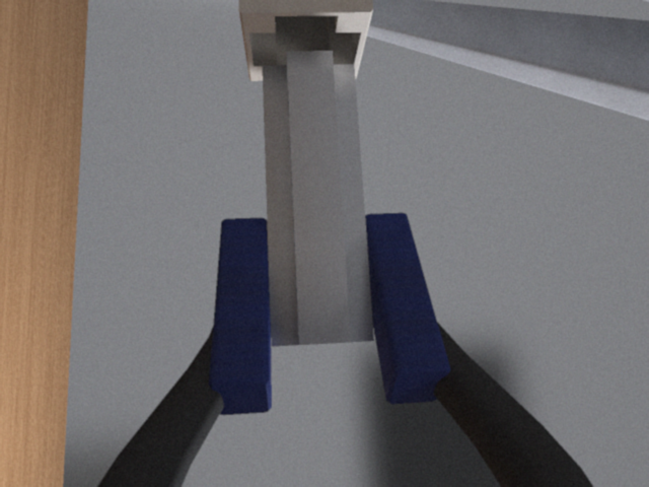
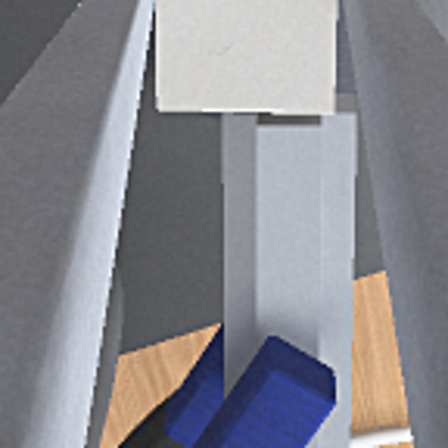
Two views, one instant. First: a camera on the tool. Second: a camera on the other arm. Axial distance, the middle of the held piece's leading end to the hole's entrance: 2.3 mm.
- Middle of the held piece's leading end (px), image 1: (307, 76)
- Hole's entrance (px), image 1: (304, 50)
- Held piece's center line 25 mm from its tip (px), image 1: (313, 191)
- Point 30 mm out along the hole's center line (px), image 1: (312, 195)
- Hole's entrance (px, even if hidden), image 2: (249, 85)
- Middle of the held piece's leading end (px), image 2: (289, 103)
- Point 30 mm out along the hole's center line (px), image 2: (247, 279)
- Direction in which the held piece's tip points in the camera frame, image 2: [0.00, -0.98, -0.22]
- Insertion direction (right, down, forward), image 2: [0.01, -0.98, -0.22]
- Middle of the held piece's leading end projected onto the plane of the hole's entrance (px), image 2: (290, 87)
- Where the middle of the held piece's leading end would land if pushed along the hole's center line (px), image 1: (307, 66)
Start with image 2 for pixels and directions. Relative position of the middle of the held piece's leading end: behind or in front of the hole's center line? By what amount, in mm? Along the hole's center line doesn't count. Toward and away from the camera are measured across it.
0.8 mm in front
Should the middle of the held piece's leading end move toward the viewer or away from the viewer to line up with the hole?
Away
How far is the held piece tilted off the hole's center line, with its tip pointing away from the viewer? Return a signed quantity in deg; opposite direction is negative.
0.0
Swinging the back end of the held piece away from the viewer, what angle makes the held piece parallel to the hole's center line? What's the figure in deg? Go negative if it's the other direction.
0.0
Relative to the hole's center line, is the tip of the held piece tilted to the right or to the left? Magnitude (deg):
0.5° left
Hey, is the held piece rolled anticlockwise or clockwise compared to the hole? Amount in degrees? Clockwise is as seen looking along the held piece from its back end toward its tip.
0.3° clockwise
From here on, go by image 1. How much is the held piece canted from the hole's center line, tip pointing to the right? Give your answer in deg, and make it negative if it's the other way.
0.0
